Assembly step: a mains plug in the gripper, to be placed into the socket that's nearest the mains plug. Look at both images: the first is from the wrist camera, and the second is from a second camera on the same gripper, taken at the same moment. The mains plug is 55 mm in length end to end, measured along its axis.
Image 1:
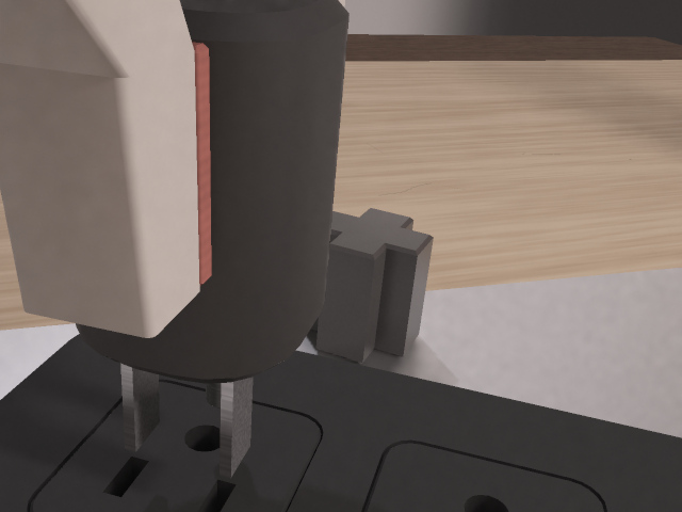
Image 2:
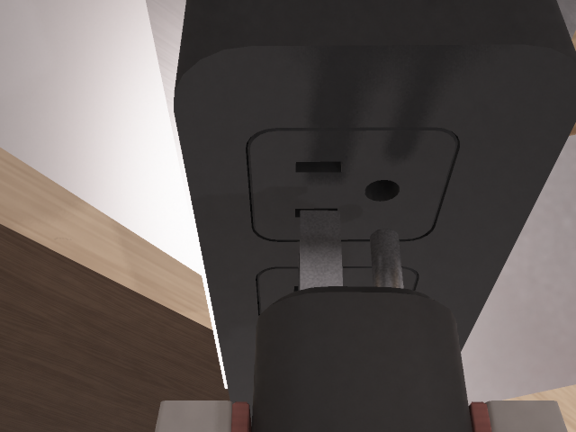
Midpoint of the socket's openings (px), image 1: (187, 463)
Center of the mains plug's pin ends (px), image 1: (205, 425)
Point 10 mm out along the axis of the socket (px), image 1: (187, 403)
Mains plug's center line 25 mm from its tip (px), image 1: (206, 256)
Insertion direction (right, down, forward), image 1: [-0.08, 0.90, 0.44]
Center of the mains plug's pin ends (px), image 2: (348, 234)
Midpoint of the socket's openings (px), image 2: (347, 190)
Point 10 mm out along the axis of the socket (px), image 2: (351, 239)
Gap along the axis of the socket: 7.2 mm
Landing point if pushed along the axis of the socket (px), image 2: (346, 200)
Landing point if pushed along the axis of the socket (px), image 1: (204, 468)
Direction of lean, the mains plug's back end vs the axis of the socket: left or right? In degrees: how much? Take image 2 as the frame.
1° left
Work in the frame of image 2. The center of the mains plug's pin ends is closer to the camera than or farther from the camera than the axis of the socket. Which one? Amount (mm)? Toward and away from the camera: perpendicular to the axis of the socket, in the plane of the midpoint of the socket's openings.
2.5 mm farther
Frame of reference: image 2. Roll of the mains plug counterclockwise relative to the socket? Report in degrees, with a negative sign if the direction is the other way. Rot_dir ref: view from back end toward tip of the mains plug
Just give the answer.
0
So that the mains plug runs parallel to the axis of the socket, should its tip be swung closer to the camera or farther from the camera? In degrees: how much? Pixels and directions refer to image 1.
1° closer
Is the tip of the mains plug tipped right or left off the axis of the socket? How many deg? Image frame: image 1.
0°
